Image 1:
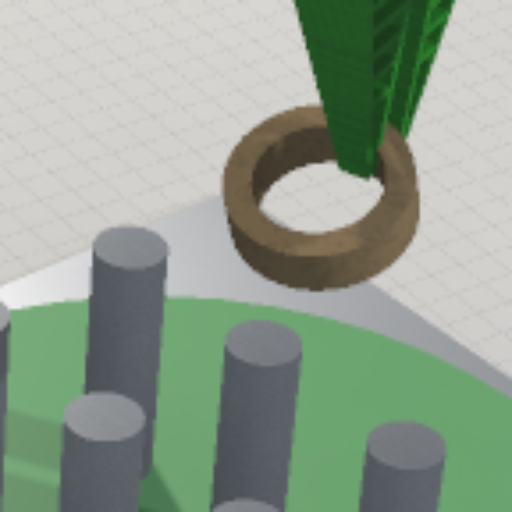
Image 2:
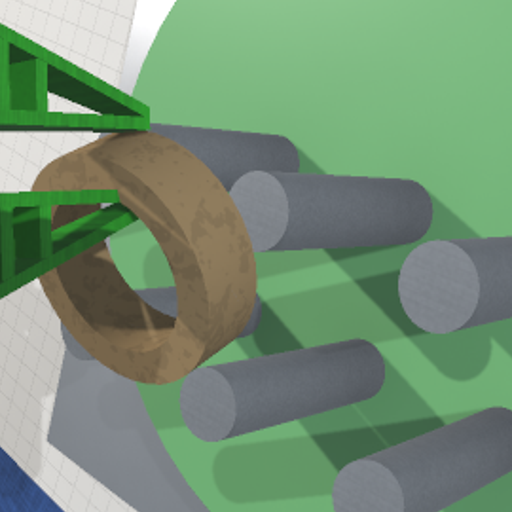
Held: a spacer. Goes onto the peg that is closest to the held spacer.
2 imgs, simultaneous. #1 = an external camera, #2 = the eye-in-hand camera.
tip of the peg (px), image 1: [264, 342]
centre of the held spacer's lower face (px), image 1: [324, 214]
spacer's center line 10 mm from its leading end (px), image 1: [319, 180]
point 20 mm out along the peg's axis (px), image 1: [272, 255]
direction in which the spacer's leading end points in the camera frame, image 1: [0.05, 0.58, 0.81]
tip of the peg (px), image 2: [256, 211]
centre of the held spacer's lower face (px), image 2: [160, 243]
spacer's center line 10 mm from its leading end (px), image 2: [112, 272]
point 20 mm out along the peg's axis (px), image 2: [179, 211]
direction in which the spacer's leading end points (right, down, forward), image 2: [0.69, -0.38, 0.61]
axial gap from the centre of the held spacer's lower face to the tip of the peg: 36.3 mm
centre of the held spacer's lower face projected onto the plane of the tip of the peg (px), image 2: [310, 238]
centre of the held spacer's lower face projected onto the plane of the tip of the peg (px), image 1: [307, 377]
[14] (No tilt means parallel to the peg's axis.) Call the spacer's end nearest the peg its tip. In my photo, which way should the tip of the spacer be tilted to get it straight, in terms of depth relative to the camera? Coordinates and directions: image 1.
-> Toward the camera
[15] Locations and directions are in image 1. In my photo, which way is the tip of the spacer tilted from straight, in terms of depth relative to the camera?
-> Away from the camera
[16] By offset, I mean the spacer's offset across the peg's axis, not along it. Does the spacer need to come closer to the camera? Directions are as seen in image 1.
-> No.
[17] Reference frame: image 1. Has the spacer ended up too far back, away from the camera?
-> No
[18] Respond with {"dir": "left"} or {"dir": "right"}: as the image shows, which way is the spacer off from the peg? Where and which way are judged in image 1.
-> {"dir": "right"}
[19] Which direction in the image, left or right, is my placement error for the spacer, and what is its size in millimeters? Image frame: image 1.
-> Right, 8.6 mm
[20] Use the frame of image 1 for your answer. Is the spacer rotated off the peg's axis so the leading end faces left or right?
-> right
